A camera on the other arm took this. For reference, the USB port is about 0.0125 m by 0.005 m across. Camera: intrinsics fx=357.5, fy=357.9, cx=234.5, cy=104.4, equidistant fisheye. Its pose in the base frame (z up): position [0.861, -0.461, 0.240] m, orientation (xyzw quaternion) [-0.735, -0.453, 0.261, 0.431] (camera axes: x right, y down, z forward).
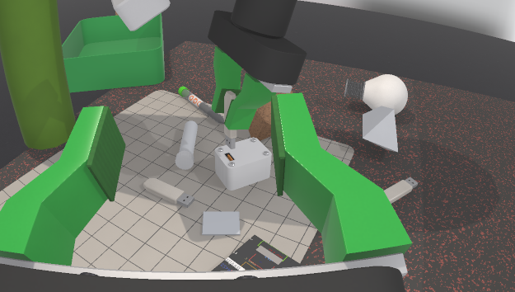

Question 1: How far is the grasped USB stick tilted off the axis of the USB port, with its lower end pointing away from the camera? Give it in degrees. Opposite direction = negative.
-7
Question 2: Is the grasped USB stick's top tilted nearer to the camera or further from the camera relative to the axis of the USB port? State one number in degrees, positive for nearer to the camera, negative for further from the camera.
-7
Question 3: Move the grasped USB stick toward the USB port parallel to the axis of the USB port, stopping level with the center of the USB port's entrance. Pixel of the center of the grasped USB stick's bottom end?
(230, 156)
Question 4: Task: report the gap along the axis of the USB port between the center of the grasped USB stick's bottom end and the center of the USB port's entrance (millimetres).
12.8 mm
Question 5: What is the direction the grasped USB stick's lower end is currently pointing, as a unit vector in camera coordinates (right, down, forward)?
[-0.01, 0.92, 0.39]
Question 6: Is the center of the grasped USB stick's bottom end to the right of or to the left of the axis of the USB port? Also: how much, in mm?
Right, 0.7 mm
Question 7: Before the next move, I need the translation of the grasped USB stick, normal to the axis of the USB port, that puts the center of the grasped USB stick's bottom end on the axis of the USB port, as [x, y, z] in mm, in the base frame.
[-0.4, -0.6, 0.0]
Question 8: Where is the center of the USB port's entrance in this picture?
(229, 156)
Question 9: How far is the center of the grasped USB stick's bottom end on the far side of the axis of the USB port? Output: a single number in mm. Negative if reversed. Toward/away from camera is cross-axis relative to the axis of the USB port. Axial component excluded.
-0.1
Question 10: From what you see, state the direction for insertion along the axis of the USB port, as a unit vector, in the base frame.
[0.00, 0.00, -1.00]
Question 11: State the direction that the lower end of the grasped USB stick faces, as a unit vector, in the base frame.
[0.10, -0.06, -0.99]
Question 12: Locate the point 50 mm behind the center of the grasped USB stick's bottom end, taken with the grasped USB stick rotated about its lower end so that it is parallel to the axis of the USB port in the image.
(230, 99)
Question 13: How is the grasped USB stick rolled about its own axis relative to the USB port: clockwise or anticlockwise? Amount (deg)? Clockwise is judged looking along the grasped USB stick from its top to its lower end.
Hard to tell from this view: somewhere between 11° clockwise and 21° anticlockwise. A closer look or another angle would help.
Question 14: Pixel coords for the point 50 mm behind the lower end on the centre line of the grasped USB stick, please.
(230, 96)
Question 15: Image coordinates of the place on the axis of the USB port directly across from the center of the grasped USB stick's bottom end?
(229, 146)
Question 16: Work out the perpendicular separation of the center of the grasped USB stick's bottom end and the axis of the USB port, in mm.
0.7 mm
